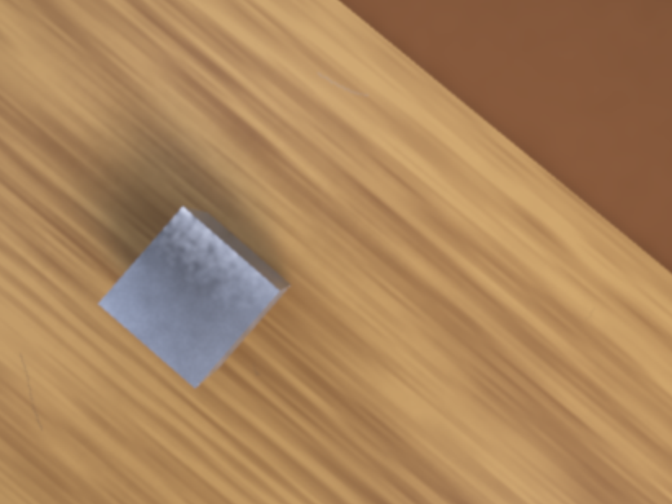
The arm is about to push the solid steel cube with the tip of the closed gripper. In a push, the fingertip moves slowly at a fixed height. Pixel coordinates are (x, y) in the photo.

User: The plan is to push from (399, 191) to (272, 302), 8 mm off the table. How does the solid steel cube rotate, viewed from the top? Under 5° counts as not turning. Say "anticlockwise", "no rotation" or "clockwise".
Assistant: clockwise
